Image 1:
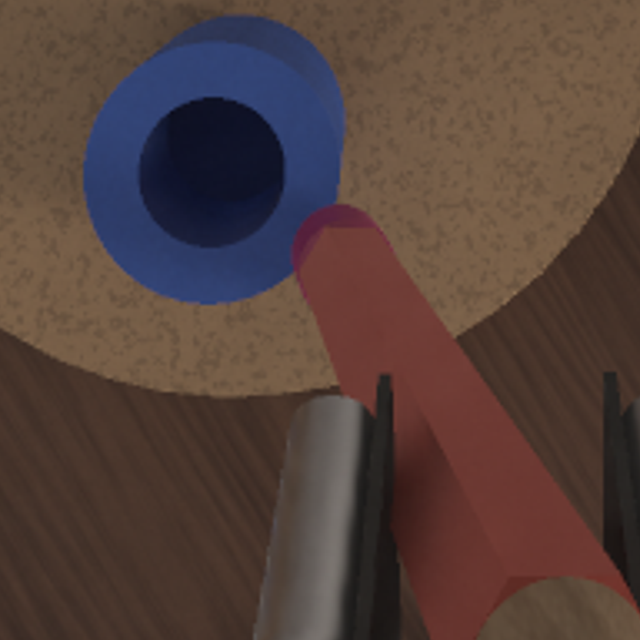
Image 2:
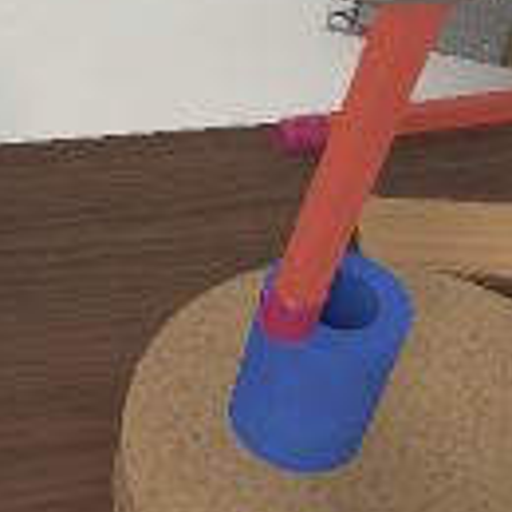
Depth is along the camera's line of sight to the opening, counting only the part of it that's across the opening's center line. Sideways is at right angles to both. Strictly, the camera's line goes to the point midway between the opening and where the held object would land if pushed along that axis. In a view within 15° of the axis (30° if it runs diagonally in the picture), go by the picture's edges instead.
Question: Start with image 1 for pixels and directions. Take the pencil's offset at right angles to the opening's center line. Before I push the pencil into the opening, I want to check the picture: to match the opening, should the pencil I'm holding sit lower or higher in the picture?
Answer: higher

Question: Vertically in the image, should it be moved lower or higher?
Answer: Higher

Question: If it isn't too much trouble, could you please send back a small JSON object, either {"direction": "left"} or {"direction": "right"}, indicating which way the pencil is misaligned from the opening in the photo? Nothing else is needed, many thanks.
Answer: {"direction": "right"}

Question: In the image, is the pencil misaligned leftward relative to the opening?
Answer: No

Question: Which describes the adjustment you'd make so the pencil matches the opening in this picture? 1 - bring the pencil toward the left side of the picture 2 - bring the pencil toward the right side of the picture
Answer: 1

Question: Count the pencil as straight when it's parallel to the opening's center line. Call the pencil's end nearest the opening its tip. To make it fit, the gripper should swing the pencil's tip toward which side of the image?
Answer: Right

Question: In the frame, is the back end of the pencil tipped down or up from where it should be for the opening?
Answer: up

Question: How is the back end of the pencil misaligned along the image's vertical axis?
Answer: Tilted up
